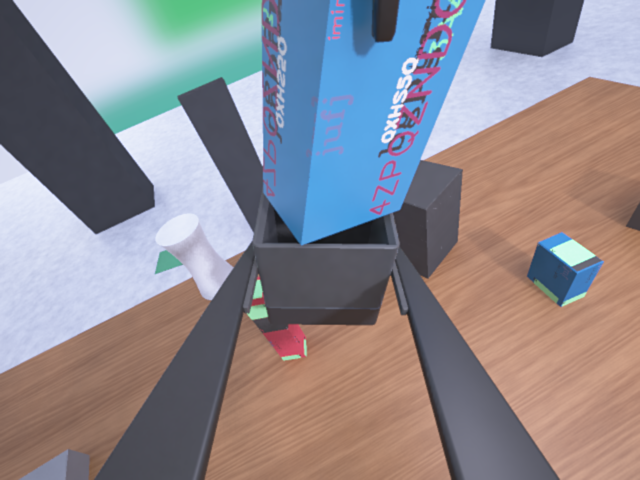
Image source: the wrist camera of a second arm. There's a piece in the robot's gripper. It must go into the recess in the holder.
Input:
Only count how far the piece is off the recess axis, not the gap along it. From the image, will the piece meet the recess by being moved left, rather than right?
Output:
Yes
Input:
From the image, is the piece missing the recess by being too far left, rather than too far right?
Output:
No
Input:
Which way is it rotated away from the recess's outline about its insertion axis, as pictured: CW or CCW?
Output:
CCW
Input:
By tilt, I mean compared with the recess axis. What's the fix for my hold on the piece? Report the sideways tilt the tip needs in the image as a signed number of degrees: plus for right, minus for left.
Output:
6°
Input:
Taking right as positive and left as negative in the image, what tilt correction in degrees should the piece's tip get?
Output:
6°
